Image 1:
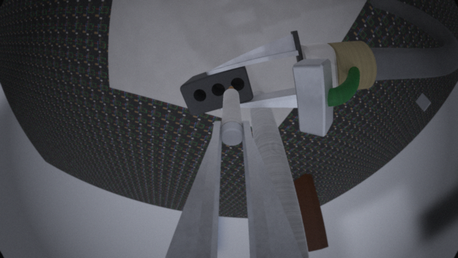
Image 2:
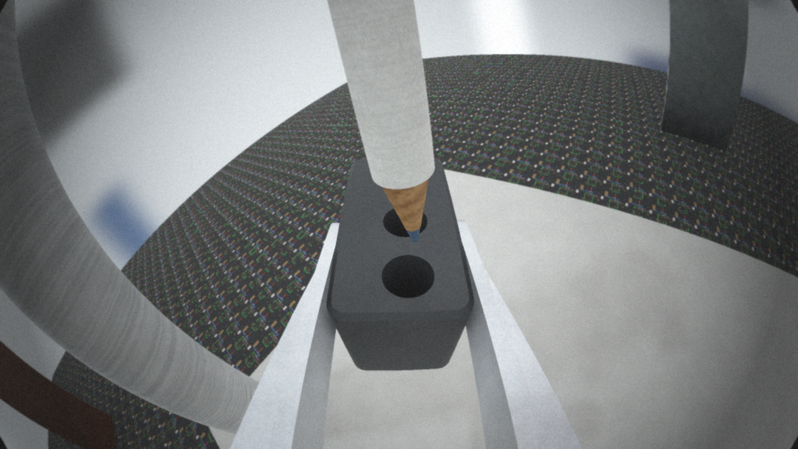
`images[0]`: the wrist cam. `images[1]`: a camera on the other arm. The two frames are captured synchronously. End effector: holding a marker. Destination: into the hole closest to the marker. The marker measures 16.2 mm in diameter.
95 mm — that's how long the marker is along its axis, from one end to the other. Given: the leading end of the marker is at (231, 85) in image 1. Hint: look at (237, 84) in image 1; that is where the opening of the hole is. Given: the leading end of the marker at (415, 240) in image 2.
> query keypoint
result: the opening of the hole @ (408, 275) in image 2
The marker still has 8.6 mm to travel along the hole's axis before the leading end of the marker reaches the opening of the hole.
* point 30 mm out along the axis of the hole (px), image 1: (237, 91)
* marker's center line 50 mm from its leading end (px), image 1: (231, 106)
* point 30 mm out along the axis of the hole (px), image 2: (409, 204)
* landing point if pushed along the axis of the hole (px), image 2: (414, 257)
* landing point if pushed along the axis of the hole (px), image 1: (231, 84)

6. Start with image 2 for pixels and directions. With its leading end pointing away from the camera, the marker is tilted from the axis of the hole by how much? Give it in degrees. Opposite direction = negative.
+1

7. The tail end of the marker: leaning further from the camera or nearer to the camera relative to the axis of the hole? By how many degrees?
nearer, 1 degree

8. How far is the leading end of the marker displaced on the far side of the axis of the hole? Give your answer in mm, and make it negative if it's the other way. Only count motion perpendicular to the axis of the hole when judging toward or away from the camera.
+8

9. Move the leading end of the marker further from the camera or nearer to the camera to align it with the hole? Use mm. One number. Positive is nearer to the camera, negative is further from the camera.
+8

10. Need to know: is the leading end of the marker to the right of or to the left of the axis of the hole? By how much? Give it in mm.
right, 2 mm

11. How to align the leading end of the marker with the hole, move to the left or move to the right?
left

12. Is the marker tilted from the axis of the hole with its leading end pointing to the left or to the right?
right

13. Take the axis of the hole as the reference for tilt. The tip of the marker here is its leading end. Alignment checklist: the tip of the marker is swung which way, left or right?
right

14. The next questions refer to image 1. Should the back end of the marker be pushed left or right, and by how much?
Left, 3°

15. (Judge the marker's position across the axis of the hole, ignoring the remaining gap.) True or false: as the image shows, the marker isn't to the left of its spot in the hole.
False

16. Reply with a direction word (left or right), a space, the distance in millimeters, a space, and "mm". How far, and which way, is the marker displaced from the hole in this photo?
left 8 mm
